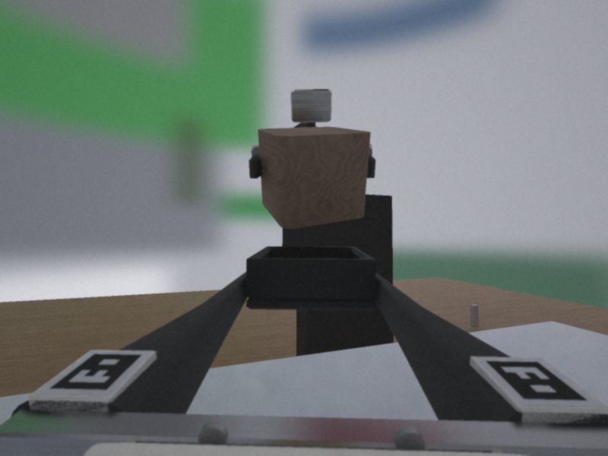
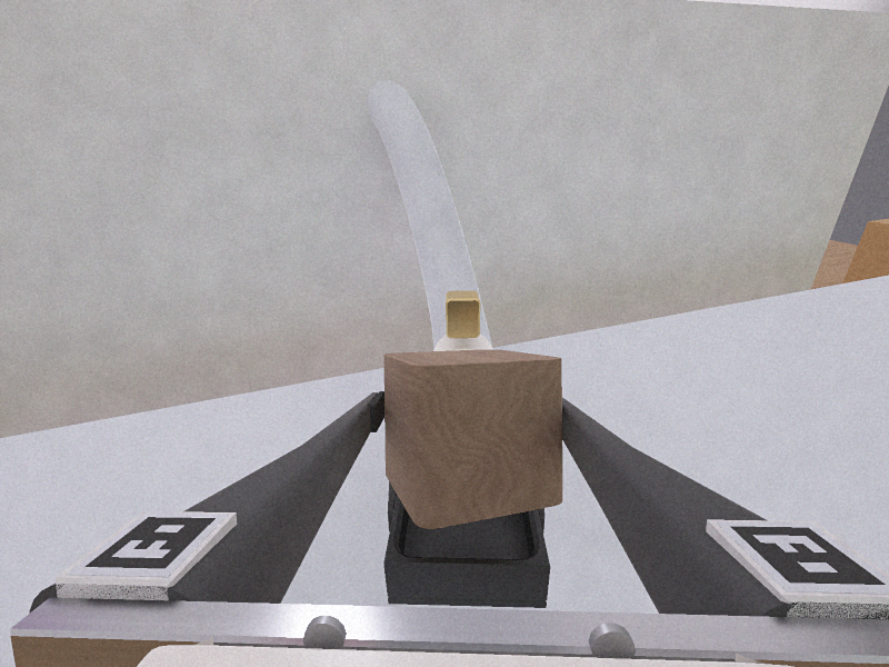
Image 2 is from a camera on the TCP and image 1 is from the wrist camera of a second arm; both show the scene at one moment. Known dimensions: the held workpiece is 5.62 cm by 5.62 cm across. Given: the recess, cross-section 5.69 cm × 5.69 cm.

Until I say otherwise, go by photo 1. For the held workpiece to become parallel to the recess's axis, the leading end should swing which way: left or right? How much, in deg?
0°
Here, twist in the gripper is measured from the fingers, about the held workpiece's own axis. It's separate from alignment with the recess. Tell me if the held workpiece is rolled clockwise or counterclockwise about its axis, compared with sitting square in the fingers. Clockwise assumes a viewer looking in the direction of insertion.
counterclockwise
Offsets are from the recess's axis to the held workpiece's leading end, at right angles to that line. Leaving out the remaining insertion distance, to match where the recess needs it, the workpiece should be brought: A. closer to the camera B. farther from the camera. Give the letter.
A
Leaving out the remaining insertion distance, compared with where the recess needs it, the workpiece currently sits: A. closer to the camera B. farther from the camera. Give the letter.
B
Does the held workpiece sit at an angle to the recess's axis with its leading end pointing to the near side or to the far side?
far side
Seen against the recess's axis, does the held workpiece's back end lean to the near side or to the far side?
near side
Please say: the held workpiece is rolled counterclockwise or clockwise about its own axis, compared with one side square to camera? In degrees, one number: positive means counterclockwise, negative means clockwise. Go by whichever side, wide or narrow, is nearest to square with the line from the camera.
23
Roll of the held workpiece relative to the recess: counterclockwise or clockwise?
counterclockwise
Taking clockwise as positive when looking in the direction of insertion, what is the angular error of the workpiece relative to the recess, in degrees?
-23°
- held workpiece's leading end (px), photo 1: [309, 209]
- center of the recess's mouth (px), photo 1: [310, 251]
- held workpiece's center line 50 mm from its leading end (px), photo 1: [310, 133]
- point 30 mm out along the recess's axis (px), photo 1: [310, 203]
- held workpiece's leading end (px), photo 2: [466, 485]
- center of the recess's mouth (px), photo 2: [465, 499]
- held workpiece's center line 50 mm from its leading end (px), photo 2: [465, 359]
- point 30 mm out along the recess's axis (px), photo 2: [464, 447]
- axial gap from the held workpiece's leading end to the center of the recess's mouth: 27.1 mm
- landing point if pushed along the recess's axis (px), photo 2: [467, 535]
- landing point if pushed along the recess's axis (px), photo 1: [309, 248]
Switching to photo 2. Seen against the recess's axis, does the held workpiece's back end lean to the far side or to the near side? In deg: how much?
far side, 22°
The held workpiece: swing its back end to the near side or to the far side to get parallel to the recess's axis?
near side
